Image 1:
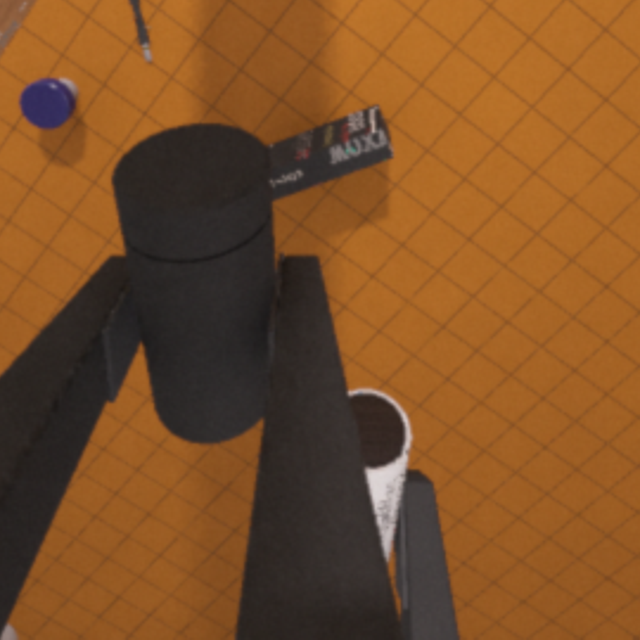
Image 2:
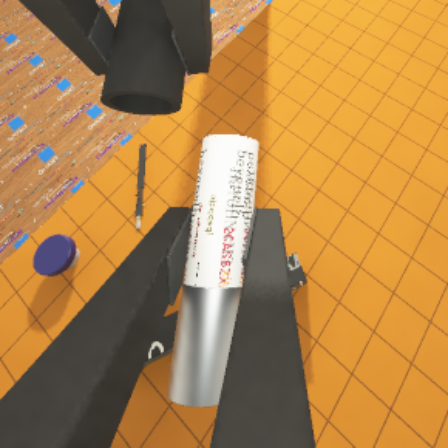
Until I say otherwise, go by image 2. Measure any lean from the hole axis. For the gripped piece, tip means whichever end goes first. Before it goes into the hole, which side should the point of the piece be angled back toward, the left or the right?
It should be angled back toward the left.

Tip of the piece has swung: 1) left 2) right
2

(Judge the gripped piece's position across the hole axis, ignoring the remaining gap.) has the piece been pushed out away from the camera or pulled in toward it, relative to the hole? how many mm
pulled in toward the camera, 11 mm

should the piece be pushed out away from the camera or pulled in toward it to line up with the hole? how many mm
pushed out away from the camera, 11 mm

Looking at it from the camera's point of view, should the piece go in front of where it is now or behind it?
behind

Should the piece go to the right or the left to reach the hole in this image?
The left

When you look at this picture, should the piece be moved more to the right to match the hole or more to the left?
left

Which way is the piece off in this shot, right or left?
It's off to the right.
